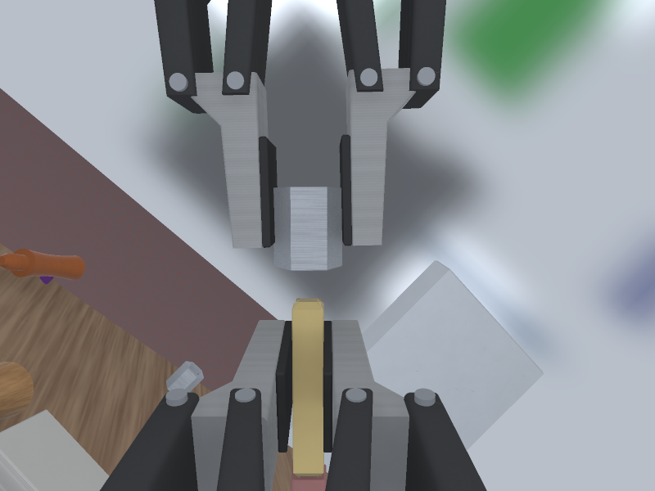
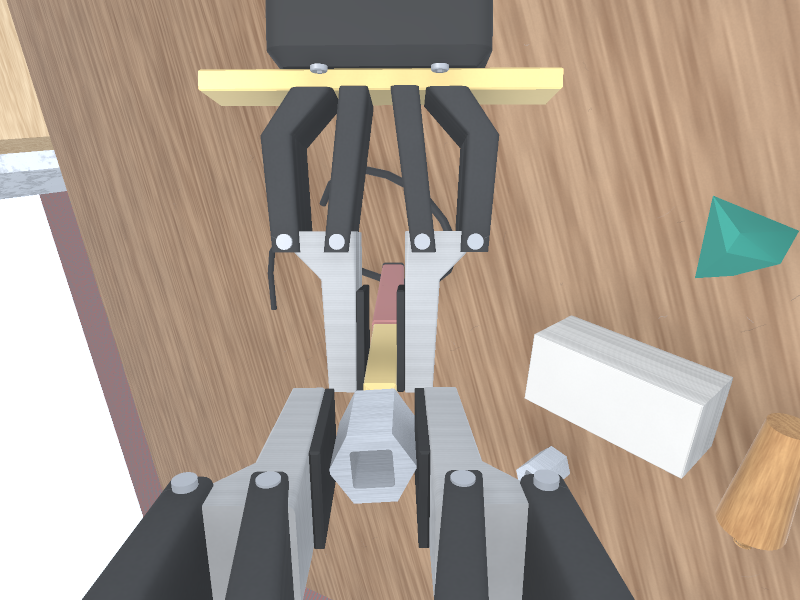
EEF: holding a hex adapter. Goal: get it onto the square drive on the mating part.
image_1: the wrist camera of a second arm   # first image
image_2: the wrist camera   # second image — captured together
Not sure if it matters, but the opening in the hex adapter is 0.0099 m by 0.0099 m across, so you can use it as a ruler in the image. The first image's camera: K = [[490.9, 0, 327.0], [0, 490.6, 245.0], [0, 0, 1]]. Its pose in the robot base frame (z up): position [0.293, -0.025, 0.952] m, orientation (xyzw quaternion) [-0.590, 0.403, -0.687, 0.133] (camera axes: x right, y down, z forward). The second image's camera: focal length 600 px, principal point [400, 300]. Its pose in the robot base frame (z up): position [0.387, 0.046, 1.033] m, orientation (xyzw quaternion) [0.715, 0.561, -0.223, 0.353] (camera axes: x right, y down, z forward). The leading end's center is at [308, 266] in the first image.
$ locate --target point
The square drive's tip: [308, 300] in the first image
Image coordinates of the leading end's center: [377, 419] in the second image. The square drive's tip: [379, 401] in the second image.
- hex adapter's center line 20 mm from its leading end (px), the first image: [307, 200]
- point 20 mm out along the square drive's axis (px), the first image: [308, 234]
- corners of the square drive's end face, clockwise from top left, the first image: [296, 297], [321, 297], [320, 302], [294, 302]
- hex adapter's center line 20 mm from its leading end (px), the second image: [373, 460]
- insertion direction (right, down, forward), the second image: [0.02, -0.30, 0.96]
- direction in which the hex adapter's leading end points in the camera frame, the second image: [0.02, -0.30, 0.96]
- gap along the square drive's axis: 1.03 cm
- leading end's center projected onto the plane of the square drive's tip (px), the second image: [379, 401]
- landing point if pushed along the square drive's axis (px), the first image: [308, 299]
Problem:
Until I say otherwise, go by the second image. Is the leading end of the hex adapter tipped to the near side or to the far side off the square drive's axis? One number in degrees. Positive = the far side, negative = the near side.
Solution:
0
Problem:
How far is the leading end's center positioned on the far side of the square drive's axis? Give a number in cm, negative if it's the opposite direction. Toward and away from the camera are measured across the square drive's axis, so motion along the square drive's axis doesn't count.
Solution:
0.02
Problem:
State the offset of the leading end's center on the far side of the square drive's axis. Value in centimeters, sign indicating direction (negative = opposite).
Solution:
0.02
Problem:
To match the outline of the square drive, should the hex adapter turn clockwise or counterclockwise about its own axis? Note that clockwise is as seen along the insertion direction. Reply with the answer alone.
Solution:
clockwise
